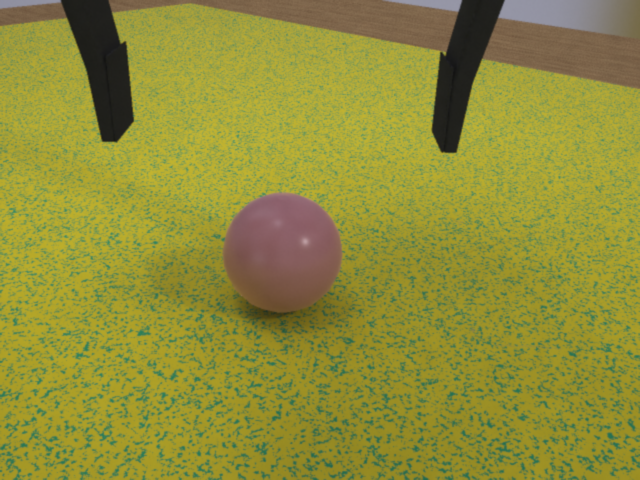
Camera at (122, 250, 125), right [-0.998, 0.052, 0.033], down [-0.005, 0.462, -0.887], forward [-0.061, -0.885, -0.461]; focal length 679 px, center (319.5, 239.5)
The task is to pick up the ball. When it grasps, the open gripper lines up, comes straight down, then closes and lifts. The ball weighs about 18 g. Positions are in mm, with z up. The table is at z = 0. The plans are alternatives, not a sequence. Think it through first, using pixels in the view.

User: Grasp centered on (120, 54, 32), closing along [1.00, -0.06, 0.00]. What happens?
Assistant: Open fingertips: (136, 211) and (429, 220)
Their height above the table: 32 mm
Way in: clear.
The fingers overlap it by 7 mm from their tips.
They meet a corner or a slope.
That's too steep for friction to hold.
Answer: It slips out of the fingers as they lift.

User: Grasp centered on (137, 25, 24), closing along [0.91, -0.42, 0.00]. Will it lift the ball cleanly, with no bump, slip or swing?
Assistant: Open fingertips: (127, 178) and (358, 225)
Their height above the table: 24 mm
Way in: clear.
The fingers overlap it by 12 mm from their tips.
They only catch its edge, so the first finger pushes it aside.
Answer: No

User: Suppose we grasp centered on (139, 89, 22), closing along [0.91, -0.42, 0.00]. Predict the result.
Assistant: Open fingertips: (81, 266) and (377, 343)
Their height above the table: 22 mm
Way in: clear.
Between the pads: nothing. They close 10 mm to the side of it.
Answer: The fingers miss it, and close on air.

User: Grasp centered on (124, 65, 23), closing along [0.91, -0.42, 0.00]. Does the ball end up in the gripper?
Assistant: Open fingertips: (144, 226) and (417, 289)
Their height above the table: 23 mm
Way in: clear.
The fingers overlap it by 15 mm from their tips.
Width at the pads: 36 mm
Once gripped, the pads press on it about 10° from head-on.
Weight: about 18 g
Center of mass: (282, 252), 9 mm horizontally from the middle of where it's gripped
The pads can hold that.
Answer: Yes

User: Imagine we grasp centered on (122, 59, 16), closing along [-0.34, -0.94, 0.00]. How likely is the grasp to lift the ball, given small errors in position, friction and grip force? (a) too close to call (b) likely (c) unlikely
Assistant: Open fingertips: (217, 350) and (319, 211)
Their height above the table: 16 mm
Way in: clear.
The fingers overlap it by 23 mm from their tips.
Width at the pads: 37 mm
Once gripped, the pads press on it head-on.
Weight: about 18 g
Center of mass: (282, 252), 1 mm horizontally from the middle of where it's gripped
The pads can hold that.
Answer: b

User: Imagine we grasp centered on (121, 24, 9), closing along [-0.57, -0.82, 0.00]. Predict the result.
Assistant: Open fingertips: (198, 290) and (343, 196)
Their height above the table: 9 mm
Way in: clear.
The fingers overlap it by 28 mm from their tips.
They only catch its edge, so the first finger pushes it aside.
Answer: A finger catches its edge, and pushes it aside.
